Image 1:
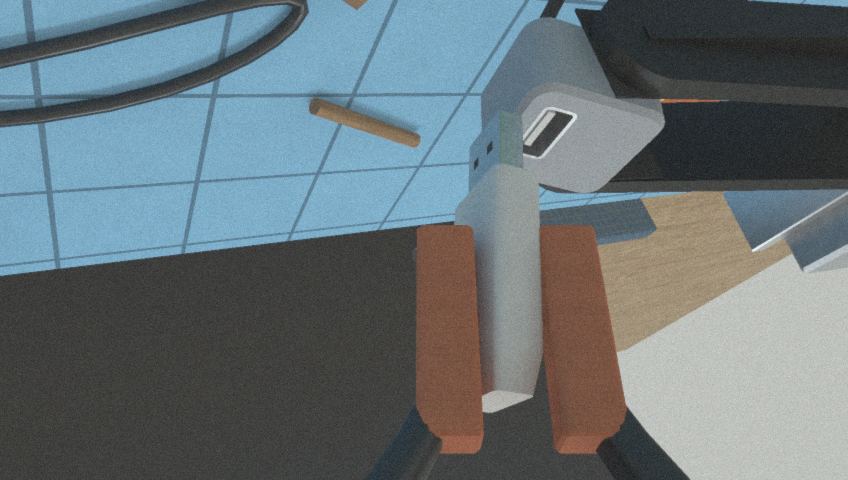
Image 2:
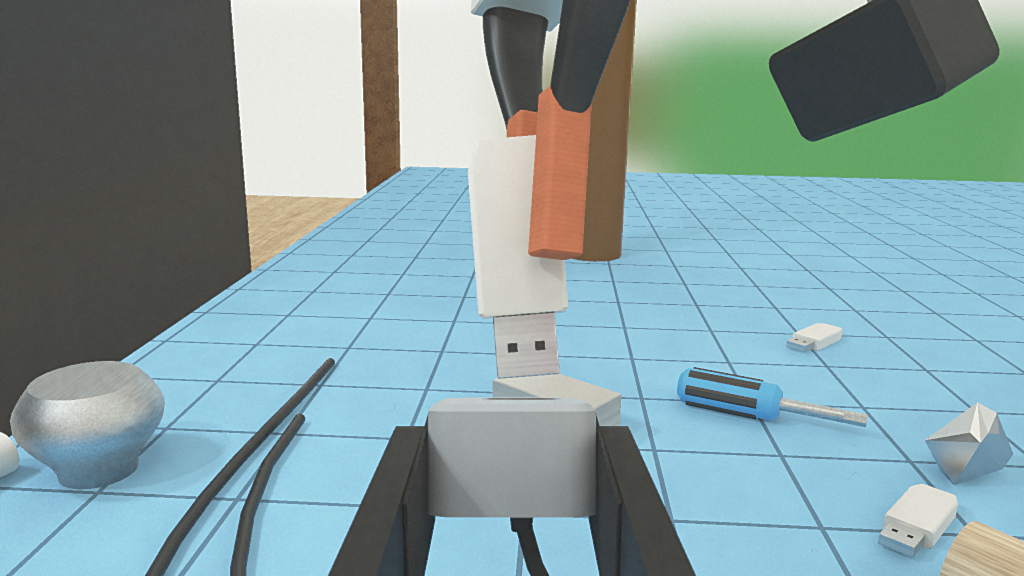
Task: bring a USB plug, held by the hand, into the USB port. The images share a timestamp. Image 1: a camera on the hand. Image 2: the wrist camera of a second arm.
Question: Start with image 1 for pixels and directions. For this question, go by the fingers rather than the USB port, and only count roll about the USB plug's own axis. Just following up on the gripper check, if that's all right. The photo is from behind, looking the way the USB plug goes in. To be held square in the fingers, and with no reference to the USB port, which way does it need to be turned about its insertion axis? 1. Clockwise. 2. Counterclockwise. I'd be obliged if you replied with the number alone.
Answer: 2

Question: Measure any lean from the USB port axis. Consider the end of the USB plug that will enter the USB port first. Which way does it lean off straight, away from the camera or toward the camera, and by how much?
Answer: Toward the camera, 4°

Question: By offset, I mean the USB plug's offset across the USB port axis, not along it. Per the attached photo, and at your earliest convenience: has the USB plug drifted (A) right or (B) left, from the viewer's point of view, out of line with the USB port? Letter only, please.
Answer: B

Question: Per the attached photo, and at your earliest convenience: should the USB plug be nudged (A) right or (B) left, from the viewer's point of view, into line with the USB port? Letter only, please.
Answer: A

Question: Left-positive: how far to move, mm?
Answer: -9 mm

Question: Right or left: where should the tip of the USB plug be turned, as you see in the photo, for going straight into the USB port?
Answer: left

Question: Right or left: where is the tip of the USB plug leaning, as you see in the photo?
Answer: right

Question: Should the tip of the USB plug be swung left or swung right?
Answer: It should be swung left.

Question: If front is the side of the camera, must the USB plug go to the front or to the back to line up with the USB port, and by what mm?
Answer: To the back, 7 mm.

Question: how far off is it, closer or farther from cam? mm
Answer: closer, 7 mm
